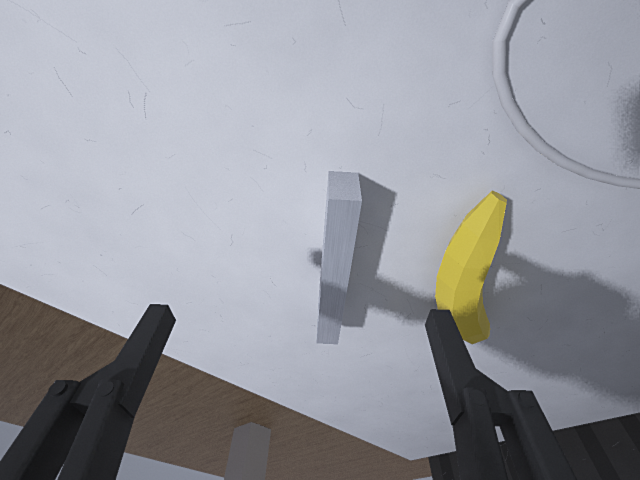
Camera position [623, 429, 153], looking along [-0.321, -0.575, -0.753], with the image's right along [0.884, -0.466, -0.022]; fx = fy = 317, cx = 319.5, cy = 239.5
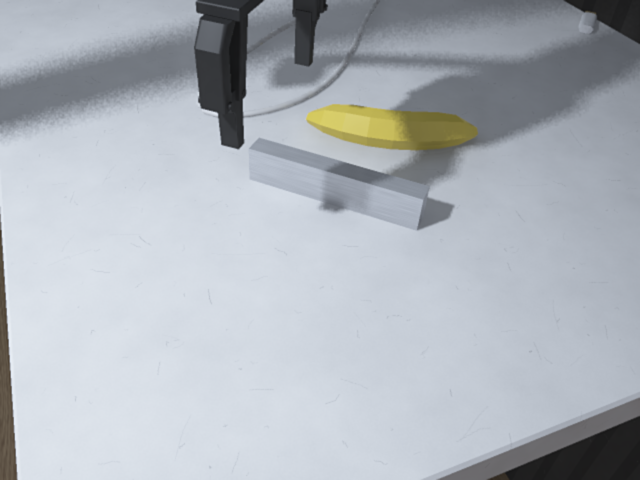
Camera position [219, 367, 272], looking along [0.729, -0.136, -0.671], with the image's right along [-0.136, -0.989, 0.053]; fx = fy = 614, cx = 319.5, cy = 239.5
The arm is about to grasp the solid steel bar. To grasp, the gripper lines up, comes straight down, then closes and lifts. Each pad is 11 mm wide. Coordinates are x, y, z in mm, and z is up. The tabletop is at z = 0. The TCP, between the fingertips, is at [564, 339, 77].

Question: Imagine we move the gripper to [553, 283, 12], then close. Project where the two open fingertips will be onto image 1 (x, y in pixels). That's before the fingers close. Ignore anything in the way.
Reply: [257, 281] and [410, 283]

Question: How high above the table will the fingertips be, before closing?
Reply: 12 mm

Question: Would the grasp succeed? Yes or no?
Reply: Yes
